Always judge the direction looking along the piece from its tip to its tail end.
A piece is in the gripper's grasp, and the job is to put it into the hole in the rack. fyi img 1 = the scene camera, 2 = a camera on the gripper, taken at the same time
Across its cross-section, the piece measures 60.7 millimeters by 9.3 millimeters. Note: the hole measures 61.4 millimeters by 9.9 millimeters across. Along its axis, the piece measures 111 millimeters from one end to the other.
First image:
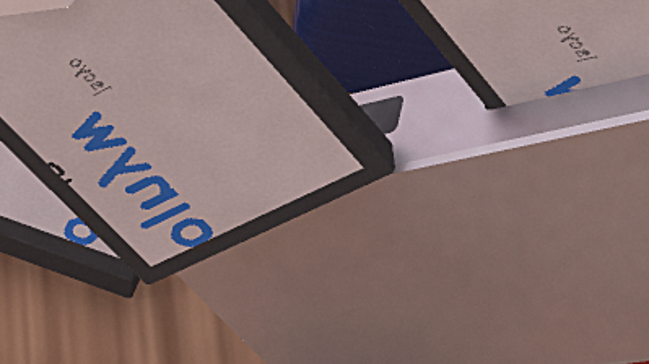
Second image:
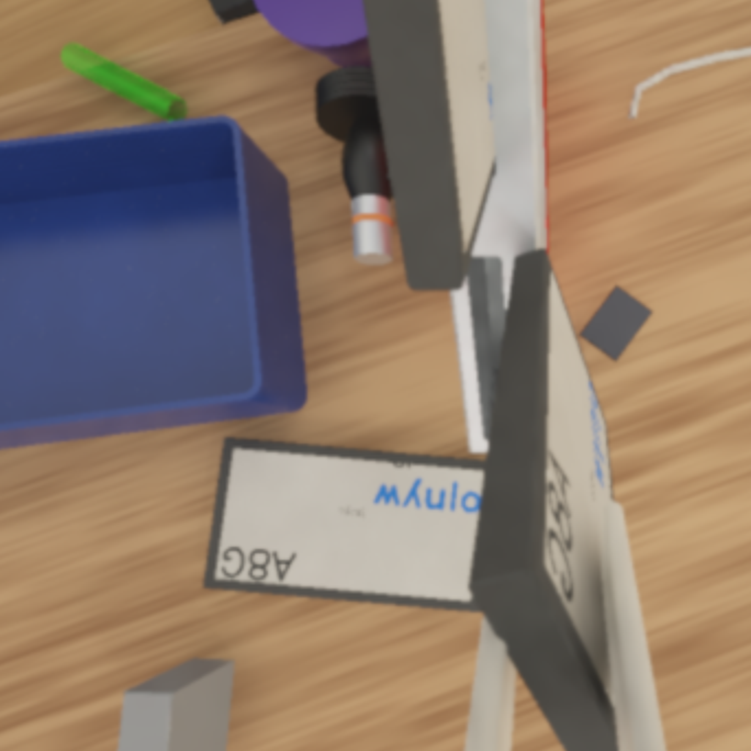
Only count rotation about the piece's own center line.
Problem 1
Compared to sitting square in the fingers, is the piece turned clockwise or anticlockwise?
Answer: Clockwise

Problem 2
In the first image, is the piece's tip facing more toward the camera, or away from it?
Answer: Away

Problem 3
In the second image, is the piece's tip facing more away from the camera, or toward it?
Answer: Away

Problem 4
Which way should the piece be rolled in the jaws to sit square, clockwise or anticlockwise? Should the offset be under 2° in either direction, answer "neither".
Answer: Anticlockwise
